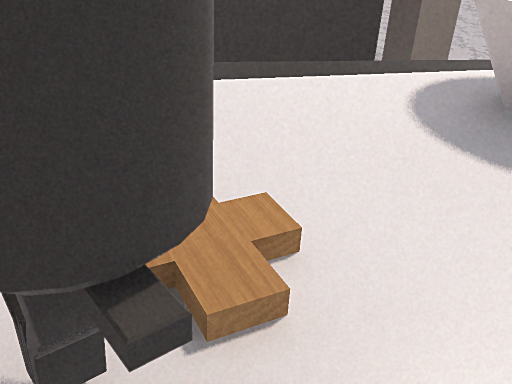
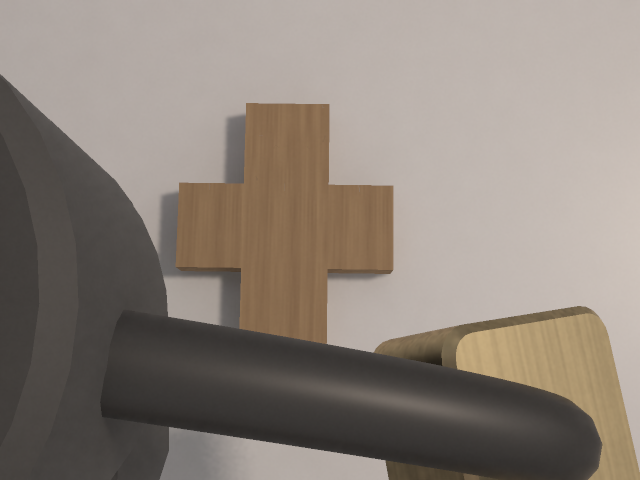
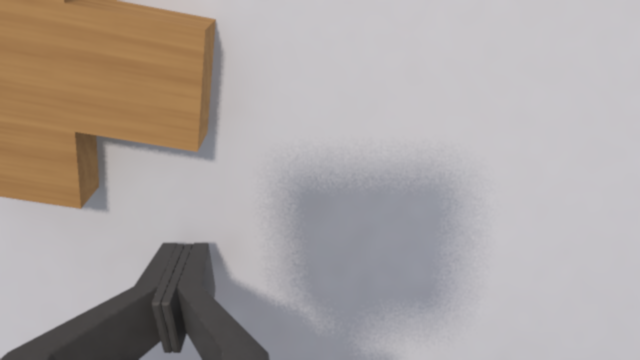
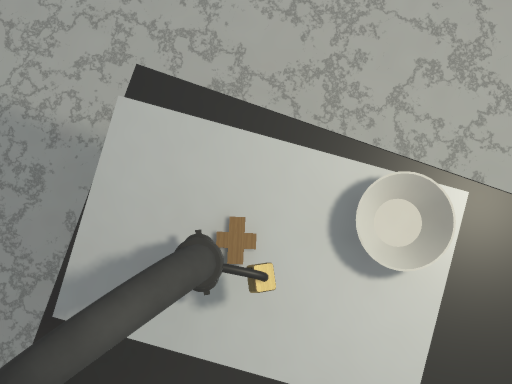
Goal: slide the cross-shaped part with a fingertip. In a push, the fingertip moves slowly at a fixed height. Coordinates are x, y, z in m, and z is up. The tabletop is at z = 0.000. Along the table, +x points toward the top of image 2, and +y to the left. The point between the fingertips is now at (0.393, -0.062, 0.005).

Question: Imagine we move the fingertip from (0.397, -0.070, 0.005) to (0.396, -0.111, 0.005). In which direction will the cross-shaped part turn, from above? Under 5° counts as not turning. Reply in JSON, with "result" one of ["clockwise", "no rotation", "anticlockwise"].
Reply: {"result": "anticlockwise"}
